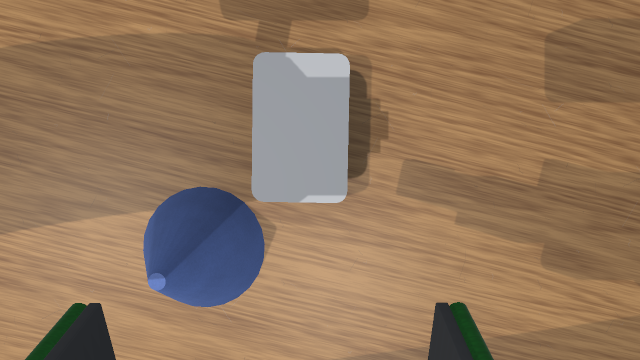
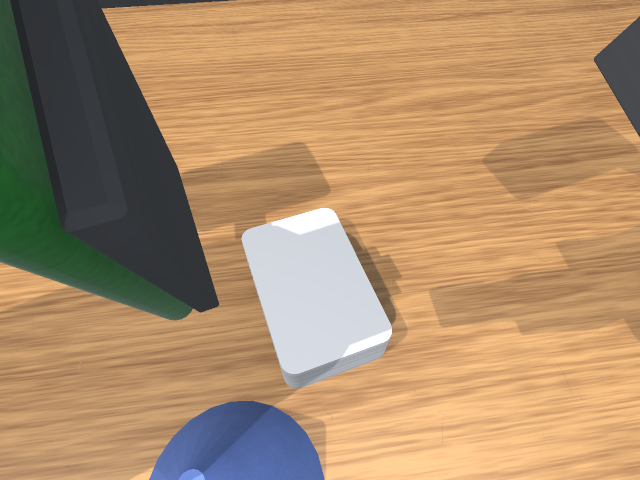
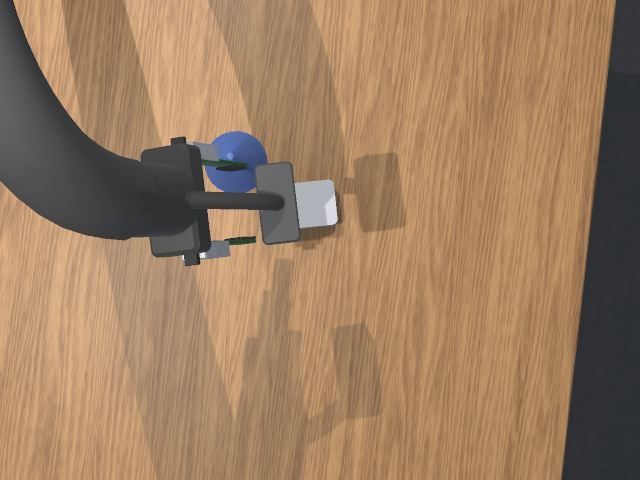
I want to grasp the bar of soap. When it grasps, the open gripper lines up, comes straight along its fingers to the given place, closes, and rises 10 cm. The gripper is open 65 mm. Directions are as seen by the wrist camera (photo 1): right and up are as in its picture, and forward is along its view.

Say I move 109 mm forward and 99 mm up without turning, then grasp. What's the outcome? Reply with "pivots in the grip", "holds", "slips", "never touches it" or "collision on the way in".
never touches it

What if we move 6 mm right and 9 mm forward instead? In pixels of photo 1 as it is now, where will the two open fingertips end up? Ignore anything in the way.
[160, 321] and [445, 320]

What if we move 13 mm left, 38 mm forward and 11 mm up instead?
[137, 248] and [353, 248]
